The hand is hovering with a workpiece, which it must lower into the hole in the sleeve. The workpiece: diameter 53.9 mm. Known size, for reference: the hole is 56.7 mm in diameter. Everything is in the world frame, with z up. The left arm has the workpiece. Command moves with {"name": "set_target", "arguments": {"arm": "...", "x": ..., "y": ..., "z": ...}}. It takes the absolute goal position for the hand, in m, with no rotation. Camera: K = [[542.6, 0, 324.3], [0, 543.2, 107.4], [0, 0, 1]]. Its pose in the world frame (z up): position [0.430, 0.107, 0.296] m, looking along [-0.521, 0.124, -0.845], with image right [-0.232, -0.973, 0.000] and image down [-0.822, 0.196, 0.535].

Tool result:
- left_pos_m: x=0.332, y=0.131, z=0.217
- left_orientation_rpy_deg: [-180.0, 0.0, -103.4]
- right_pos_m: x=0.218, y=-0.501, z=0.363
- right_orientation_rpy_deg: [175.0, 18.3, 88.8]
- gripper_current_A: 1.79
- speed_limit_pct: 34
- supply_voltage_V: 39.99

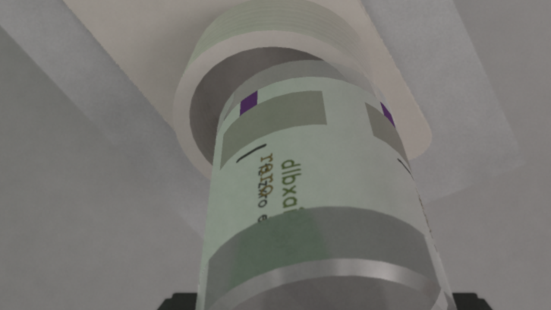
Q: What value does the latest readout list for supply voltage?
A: 39.99 V

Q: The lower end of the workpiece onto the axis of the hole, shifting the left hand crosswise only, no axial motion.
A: {"name": "set_target", "arguments": {"arm": "left", "x": 0.331, "y": 0.141, "z": 0.217}}
